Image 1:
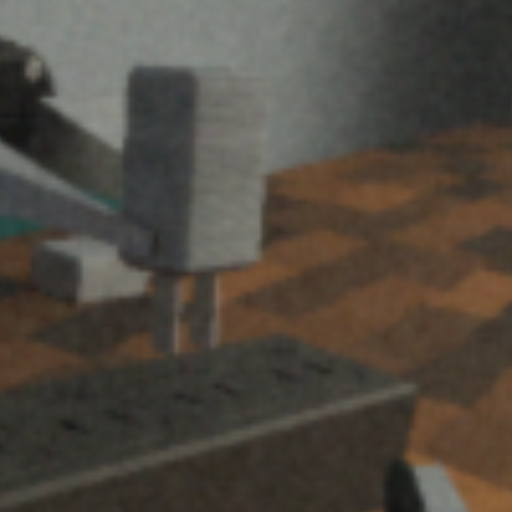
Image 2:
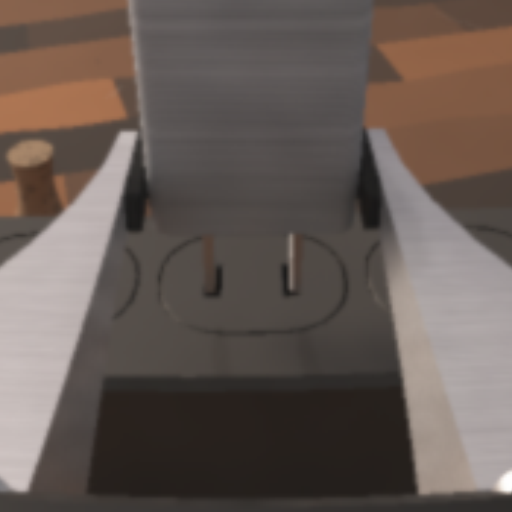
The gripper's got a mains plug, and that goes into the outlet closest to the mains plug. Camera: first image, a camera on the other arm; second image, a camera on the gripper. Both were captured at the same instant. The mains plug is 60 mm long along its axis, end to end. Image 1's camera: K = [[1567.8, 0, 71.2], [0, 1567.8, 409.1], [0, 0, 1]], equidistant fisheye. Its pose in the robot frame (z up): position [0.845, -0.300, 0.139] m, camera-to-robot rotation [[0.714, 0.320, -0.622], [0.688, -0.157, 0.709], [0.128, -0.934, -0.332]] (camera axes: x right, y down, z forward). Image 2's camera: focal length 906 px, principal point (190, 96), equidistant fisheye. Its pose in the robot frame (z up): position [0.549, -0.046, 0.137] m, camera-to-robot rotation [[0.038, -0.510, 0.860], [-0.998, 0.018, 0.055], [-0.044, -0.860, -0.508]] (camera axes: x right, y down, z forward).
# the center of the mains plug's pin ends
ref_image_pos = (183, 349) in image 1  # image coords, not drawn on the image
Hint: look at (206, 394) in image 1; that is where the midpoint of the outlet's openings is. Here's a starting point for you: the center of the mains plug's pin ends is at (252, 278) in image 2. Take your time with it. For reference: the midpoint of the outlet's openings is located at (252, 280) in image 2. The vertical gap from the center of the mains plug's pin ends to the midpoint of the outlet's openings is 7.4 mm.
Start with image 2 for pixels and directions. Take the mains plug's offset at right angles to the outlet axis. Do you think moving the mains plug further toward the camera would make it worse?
Yes
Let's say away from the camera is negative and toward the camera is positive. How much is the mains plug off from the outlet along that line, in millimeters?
+8 mm
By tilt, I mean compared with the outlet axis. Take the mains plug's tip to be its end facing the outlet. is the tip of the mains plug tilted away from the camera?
yes
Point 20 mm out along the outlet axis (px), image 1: (220, 303)
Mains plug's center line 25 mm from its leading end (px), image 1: (190, 233)
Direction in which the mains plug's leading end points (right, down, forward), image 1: [-0.04, 0.97, 0.26]
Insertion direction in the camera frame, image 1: [-0.13, 0.93, 0.33]
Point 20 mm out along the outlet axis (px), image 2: (252, 182)
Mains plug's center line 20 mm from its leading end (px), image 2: (252, 182)
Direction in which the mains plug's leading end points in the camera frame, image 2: [0.05, 0.79, 0.61]
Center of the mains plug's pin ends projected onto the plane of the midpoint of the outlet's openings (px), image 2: (252, 313)
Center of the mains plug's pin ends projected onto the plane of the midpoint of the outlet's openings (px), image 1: (178, 382)
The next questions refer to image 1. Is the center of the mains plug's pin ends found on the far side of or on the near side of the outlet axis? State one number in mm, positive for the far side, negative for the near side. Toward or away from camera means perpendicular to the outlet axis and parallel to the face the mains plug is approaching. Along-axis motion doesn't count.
5
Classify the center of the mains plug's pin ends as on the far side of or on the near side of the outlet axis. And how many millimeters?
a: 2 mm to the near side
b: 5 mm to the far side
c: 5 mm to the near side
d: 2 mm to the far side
b
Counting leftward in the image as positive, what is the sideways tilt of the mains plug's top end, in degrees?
5°
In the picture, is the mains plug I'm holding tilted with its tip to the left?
No
